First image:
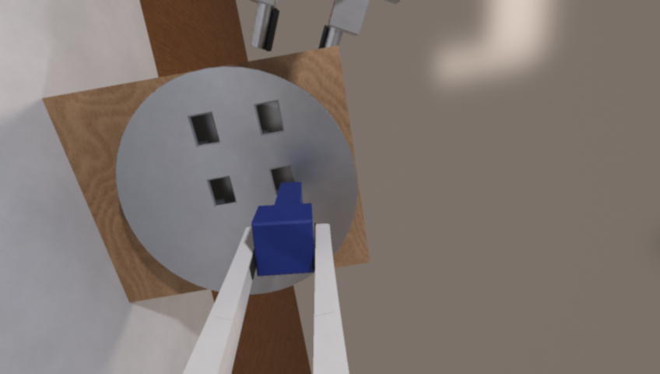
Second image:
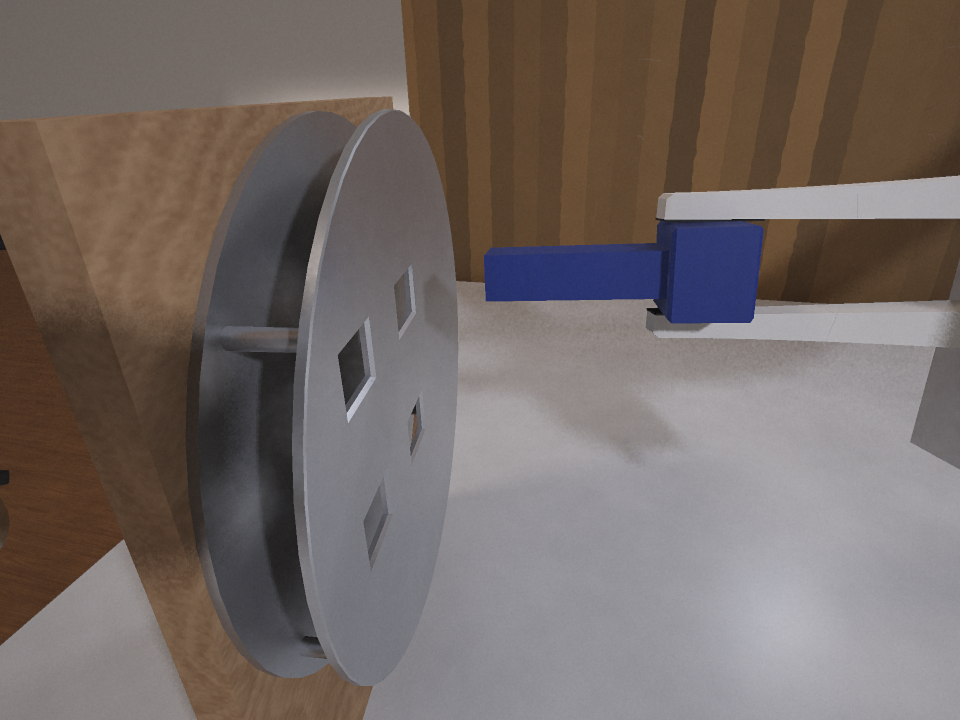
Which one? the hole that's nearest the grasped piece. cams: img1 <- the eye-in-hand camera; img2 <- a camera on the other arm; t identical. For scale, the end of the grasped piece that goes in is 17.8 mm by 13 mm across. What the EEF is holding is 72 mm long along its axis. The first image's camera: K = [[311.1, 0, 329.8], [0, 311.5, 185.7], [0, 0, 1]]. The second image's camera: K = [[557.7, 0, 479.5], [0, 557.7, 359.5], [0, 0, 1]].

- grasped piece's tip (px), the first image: (292, 195)
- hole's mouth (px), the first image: (283, 181)
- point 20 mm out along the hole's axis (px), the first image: (280, 189)
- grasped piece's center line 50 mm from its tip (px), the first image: (287, 228)
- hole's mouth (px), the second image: (405, 300)
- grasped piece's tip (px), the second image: (488, 273)
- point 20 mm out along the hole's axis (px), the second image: (471, 301)
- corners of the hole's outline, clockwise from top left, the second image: (411, 267), (414, 311), (399, 335), (395, 287)
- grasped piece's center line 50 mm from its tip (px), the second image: (663, 269)
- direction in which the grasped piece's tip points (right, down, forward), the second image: [-0.99, 0.00, 0.14]
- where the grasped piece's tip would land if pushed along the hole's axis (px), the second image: (406, 272)
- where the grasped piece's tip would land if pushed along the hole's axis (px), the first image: (294, 184)

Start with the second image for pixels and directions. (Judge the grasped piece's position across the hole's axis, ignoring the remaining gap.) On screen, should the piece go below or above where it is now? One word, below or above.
below

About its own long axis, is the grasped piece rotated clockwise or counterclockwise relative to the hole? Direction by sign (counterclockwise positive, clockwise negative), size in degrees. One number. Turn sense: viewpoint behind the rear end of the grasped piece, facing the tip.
-8

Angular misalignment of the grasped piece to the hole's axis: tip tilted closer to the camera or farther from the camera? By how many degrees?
farther, 1°

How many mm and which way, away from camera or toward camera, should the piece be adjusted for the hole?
1.1 mm toward the camera.

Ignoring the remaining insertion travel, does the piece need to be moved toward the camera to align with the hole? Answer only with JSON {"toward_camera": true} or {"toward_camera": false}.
{"toward_camera": true}

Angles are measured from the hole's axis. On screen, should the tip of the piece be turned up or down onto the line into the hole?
up
